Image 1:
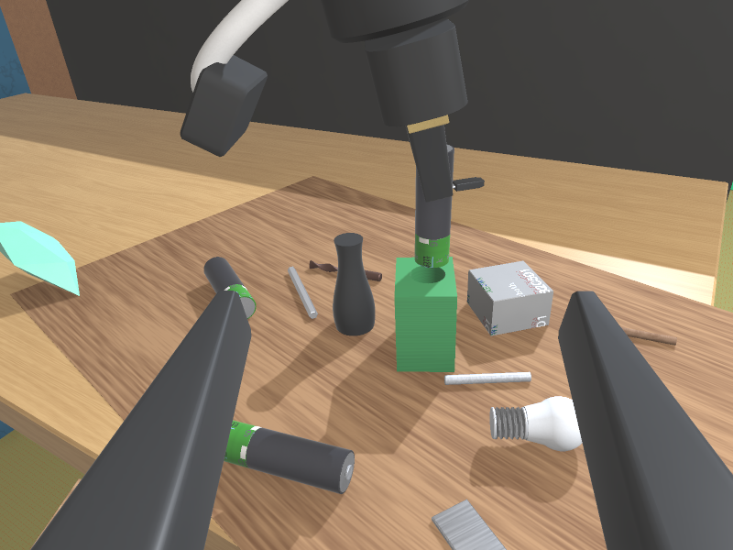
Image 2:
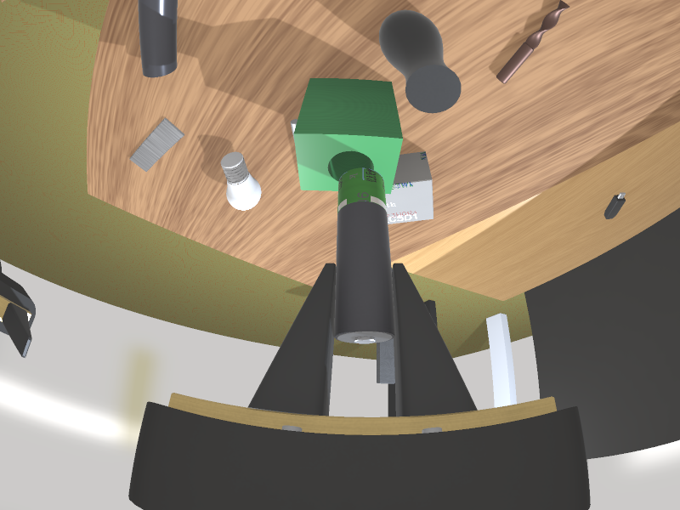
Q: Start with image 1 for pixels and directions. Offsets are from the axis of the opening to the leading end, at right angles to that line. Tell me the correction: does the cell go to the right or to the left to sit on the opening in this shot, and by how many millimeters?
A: To the left, 2 millimeters

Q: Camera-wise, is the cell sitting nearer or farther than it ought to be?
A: farther
